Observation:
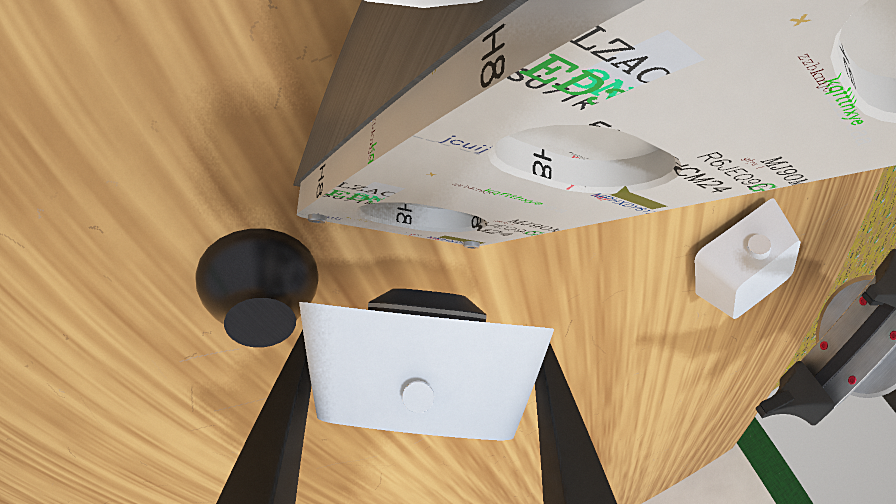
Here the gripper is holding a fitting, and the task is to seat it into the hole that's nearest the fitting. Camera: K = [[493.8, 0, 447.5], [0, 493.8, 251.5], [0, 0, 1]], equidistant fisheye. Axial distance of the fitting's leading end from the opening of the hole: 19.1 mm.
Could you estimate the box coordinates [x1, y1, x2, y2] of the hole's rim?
[359, 203, 483, 231]
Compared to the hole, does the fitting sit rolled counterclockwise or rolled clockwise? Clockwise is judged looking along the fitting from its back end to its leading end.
counterclockwise
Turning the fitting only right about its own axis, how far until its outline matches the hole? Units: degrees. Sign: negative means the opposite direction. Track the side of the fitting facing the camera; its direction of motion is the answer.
29
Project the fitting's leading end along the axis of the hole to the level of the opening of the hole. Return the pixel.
(434, 220)
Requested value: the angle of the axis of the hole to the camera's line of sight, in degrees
77 degrees
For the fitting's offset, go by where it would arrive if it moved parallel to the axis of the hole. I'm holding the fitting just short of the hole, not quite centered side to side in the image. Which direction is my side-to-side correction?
Leftward.
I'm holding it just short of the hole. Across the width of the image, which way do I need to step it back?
To the left.
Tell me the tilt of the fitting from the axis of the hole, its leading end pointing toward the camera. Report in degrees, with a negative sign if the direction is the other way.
0
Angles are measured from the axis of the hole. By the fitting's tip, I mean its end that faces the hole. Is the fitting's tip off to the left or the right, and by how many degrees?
The right, 2°
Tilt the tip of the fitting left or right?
Left
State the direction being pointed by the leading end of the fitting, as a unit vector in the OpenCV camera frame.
[0.10, -0.98, 0.16]
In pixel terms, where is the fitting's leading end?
(429, 293)
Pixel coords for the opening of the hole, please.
(422, 218)
